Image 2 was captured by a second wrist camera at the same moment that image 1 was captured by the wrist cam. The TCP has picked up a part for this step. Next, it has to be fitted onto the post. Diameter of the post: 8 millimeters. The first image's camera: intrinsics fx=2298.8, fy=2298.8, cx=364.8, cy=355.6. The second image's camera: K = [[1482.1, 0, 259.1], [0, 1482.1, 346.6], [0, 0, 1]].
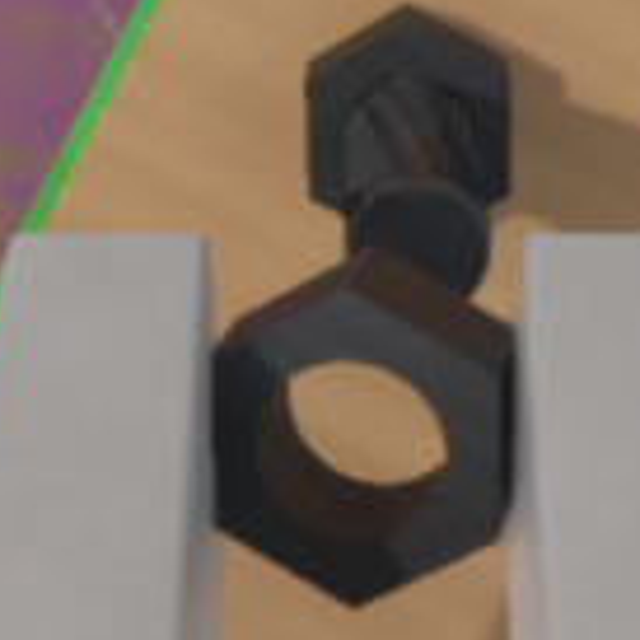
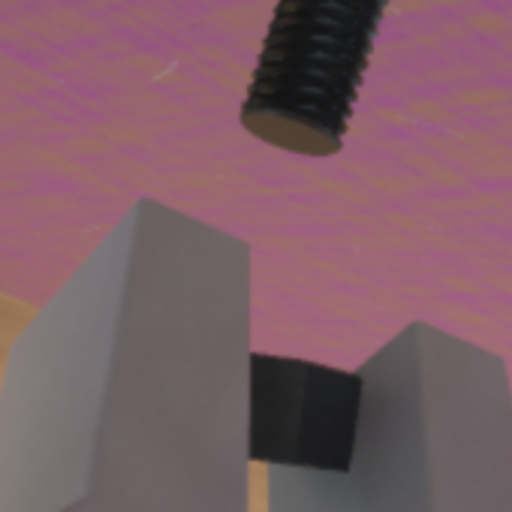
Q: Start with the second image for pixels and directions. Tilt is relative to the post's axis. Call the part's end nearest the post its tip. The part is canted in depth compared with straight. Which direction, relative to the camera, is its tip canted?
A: Toward the camera

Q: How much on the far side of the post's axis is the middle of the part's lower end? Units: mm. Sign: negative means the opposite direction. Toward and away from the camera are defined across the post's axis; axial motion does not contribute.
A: -1

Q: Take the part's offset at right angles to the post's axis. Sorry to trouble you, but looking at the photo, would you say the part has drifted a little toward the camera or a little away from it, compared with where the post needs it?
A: toward

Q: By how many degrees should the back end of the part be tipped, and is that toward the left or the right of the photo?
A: 10°, toward the left.

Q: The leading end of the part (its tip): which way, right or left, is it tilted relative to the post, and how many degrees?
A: Left, 10°

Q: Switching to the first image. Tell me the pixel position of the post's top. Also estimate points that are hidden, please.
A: x=417, y=251

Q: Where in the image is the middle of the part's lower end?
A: x=378, y=398

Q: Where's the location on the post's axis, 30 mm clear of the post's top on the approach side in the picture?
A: x=434, y=464

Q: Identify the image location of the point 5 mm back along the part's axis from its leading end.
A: x=357, y=438

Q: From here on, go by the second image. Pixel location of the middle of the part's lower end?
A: x=257, y=360

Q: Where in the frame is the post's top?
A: x=288, y=135

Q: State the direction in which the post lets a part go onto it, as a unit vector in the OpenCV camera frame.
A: [0.30, -0.94, 0.17]

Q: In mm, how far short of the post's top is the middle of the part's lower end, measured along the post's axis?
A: 16 mm

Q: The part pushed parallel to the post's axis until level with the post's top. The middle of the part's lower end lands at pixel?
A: x=327, y=143

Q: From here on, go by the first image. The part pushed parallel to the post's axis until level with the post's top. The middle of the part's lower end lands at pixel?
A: x=376, y=290
